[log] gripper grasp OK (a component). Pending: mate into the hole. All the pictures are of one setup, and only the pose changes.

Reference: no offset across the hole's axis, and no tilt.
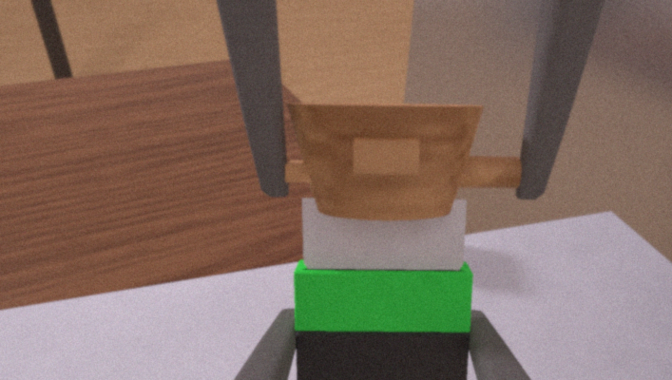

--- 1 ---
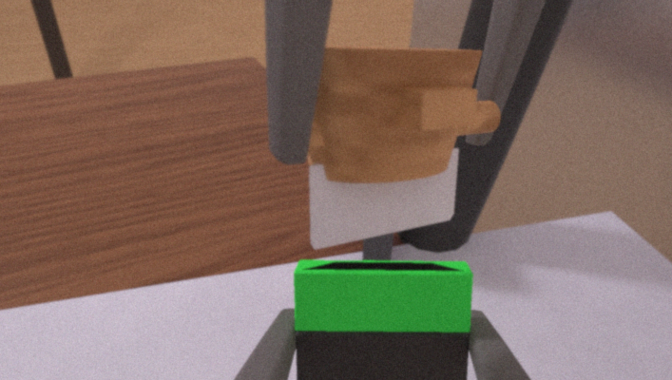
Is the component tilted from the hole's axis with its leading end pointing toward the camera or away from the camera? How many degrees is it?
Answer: Away, 5°
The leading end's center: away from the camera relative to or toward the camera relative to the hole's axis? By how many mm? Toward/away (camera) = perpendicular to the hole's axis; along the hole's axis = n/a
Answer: Toward, 8.1 mm
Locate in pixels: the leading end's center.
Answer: (380,229)
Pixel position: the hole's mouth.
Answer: (383,266)

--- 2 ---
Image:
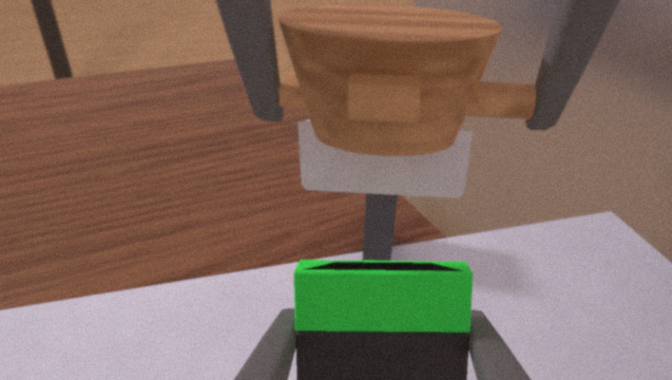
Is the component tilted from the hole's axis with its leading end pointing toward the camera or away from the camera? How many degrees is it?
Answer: Away, 20°
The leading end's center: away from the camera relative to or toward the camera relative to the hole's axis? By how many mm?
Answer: Away, 2.3 mm
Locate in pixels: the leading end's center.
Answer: (382,188)
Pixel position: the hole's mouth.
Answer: (383,266)

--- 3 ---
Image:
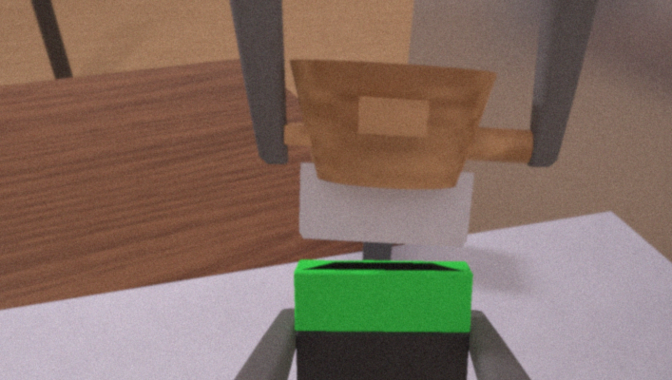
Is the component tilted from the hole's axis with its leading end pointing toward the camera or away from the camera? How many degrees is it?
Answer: 0°
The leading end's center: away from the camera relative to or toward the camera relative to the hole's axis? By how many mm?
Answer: Toward, 4.1 mm
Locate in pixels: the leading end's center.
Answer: (382,239)
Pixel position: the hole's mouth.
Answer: (383,266)
